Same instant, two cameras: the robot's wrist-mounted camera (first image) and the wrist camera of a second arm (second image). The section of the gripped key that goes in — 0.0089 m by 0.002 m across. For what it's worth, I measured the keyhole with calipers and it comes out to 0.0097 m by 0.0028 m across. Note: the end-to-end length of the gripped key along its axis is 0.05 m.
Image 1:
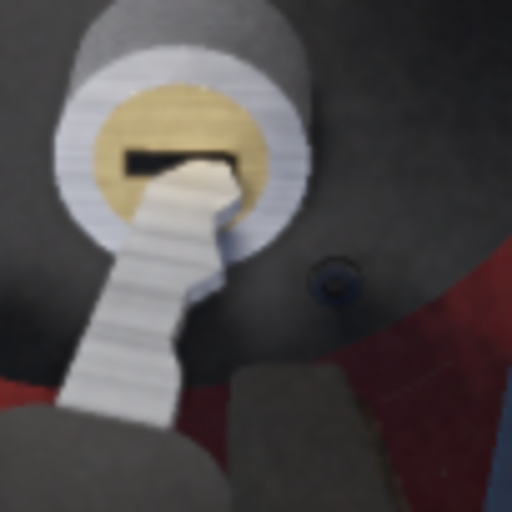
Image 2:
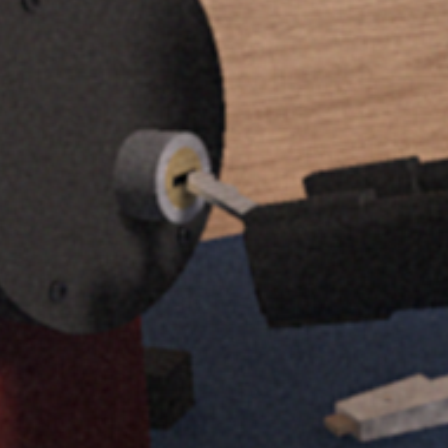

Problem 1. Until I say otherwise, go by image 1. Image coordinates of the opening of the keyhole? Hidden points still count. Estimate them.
[180, 164]

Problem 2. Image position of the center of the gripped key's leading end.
[212, 170]

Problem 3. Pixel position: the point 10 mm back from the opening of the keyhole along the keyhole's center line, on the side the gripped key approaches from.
[170, 229]

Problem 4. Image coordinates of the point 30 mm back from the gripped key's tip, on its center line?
[98, 459]

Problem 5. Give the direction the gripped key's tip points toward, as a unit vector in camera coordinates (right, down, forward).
[0.33, -0.82, 0.47]

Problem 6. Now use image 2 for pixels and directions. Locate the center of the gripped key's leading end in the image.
[193, 176]

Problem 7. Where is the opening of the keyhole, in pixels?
[184, 178]

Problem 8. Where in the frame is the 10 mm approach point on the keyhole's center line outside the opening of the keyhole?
[218, 181]

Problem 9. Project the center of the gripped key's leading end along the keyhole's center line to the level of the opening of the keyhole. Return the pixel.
[190, 175]

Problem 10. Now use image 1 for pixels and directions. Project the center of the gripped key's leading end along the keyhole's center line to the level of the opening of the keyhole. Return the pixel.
[213, 166]

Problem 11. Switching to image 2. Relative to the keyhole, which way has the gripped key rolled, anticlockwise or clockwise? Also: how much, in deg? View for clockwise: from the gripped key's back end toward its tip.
anticlockwise, 2 degrees

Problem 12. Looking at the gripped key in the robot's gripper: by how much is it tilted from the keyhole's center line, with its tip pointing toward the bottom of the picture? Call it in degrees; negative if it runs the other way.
-19

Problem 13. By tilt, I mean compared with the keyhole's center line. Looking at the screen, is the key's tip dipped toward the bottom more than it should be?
No

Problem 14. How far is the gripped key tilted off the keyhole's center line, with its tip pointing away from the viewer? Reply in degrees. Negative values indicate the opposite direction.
8

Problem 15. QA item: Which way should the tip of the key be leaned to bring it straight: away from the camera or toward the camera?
The tip should be leaned 8° toward the camera.

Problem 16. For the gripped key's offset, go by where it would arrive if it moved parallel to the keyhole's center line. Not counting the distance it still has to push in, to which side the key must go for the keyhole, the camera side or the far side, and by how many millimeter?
To the camera side, 2.7 mm.
